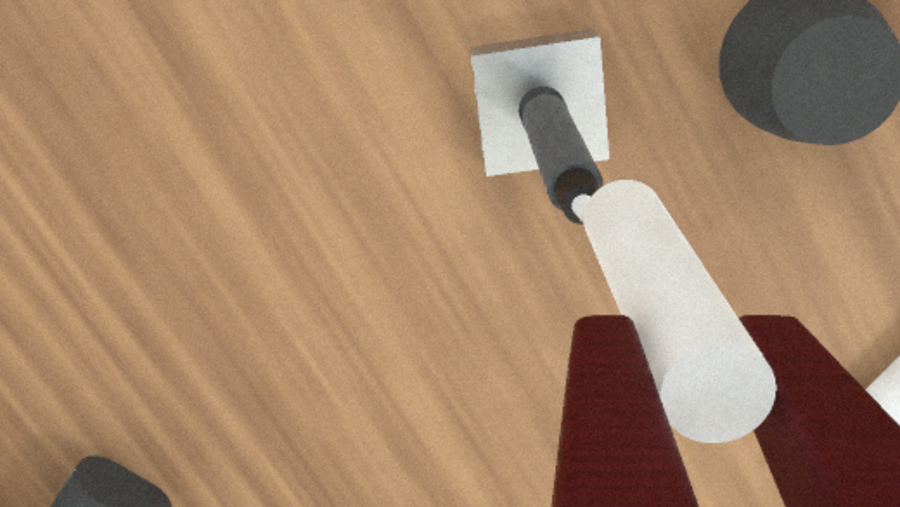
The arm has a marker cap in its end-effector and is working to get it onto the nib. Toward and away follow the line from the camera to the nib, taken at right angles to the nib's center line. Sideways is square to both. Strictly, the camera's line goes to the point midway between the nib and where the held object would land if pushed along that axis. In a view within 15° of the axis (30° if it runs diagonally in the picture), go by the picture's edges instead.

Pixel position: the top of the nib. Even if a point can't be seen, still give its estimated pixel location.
[588, 217]

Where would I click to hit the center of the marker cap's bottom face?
[622, 216]

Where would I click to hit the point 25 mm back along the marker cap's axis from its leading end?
[656, 279]

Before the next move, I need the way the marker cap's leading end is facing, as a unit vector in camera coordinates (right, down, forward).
[0.06, -0.38, 0.92]

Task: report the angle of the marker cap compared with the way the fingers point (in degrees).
14

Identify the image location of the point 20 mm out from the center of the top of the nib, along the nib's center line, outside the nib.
[609, 267]

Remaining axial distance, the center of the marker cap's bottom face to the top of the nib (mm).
2.6 mm

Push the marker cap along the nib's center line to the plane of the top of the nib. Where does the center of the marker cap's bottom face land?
[619, 210]

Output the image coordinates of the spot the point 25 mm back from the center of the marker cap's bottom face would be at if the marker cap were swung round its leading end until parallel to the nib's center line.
[655, 281]
